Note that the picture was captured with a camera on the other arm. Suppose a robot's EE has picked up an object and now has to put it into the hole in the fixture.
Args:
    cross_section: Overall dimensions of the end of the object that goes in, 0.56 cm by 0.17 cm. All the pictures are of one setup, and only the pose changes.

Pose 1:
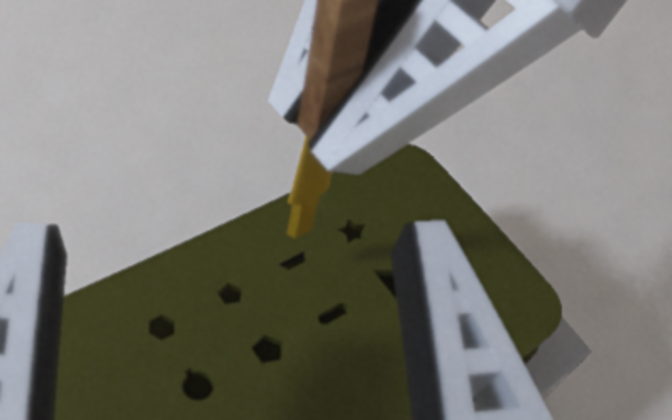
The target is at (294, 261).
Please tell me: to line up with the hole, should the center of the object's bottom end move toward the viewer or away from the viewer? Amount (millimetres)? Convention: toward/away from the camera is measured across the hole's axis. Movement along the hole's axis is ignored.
0.0 mm
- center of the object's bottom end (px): (300, 231)

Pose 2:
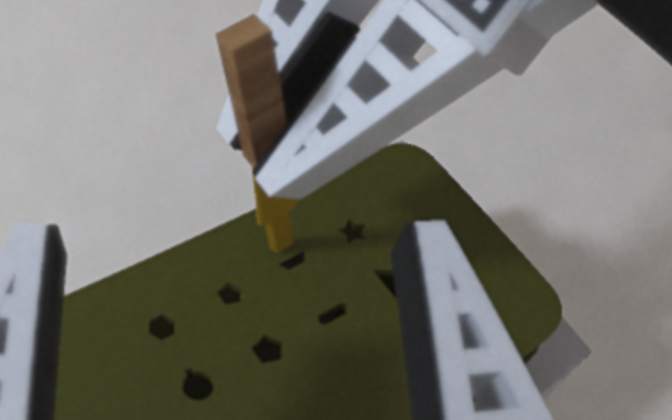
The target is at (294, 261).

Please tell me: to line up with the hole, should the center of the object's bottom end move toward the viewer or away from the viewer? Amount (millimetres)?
toward, 3.0 mm
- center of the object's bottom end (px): (283, 245)

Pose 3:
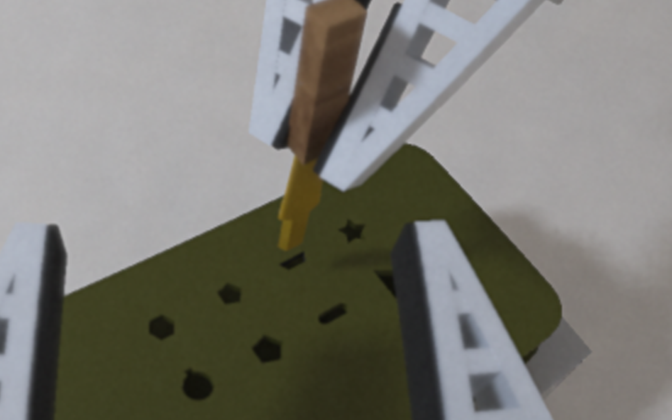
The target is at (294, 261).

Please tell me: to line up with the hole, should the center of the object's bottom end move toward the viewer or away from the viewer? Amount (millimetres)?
away, 1.8 mm
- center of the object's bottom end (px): (292, 244)

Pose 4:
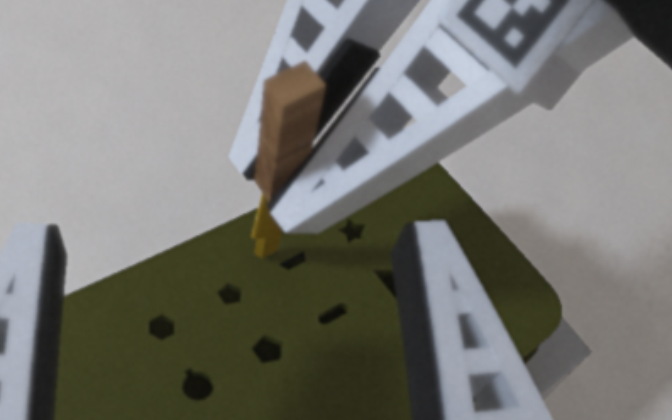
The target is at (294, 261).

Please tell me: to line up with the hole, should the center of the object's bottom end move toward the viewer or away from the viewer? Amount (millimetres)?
toward, 0.3 mm
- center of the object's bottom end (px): (268, 251)

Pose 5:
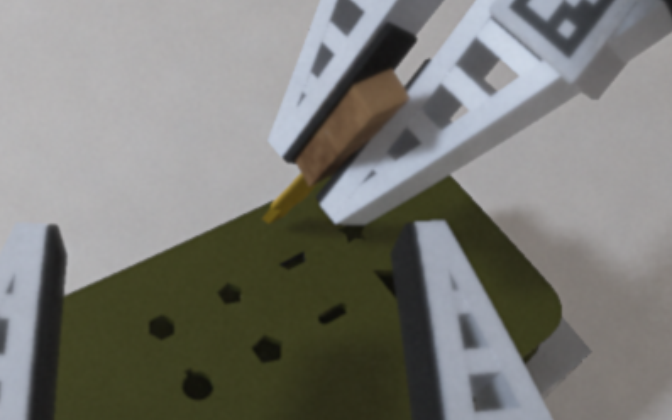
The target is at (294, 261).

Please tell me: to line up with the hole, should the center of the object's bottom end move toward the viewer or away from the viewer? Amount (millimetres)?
toward, 7.5 mm
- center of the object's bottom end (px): (274, 216)

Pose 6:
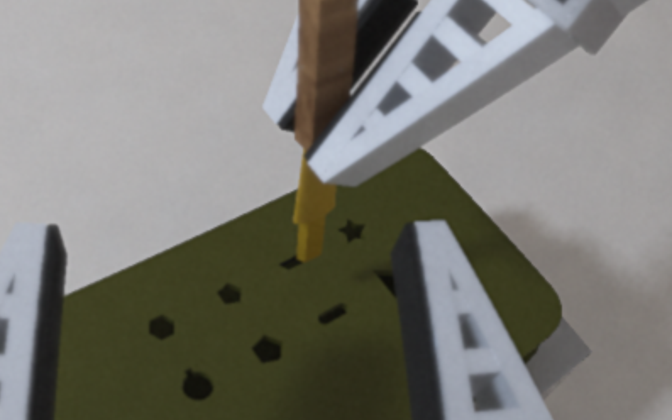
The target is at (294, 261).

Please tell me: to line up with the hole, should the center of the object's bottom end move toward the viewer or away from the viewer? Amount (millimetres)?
away, 4.1 mm
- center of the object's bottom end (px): (310, 255)
